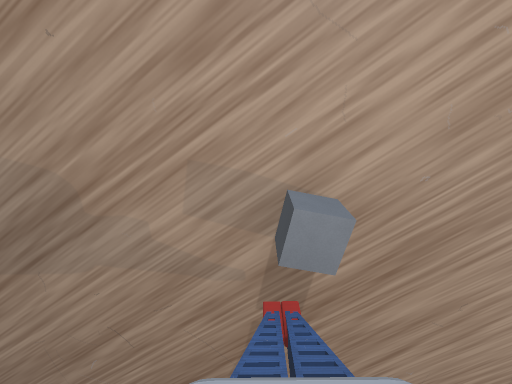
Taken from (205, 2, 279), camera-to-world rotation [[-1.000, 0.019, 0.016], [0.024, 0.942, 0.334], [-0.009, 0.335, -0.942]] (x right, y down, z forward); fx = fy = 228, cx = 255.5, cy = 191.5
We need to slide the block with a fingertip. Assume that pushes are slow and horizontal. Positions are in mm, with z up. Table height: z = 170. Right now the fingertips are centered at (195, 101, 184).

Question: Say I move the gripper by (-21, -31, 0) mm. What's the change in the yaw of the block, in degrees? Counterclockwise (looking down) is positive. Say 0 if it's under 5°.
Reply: 16

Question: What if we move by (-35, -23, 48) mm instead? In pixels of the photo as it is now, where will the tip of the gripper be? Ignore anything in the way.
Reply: (412, 373)

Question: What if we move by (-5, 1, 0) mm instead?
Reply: (290, 307)
